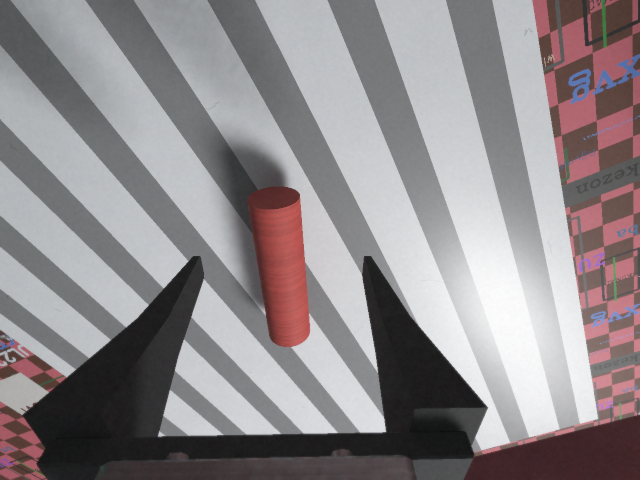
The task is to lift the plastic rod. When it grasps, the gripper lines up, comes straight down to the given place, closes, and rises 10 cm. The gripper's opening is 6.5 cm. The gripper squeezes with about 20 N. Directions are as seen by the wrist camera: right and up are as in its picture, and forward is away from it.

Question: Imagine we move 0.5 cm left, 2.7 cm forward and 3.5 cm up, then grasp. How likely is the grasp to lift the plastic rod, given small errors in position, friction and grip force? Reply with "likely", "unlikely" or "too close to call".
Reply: likely

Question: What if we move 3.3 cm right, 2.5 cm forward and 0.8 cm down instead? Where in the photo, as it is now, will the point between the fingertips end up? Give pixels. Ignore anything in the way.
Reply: (358, 277)

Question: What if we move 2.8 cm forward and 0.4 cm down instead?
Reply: (289, 269)

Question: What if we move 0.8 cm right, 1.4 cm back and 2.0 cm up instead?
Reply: (301, 213)

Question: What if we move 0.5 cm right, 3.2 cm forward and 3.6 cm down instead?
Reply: (299, 334)

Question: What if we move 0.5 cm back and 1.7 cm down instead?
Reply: (282, 310)

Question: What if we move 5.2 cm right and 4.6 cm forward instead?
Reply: (389, 259)

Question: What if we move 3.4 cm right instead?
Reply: (366, 265)

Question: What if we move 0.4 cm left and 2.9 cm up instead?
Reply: (273, 194)
